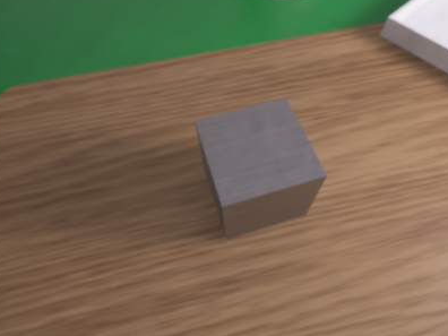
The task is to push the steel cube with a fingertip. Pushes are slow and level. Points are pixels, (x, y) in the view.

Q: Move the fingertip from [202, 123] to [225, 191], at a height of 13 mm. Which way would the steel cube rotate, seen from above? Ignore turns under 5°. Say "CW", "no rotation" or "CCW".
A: CCW
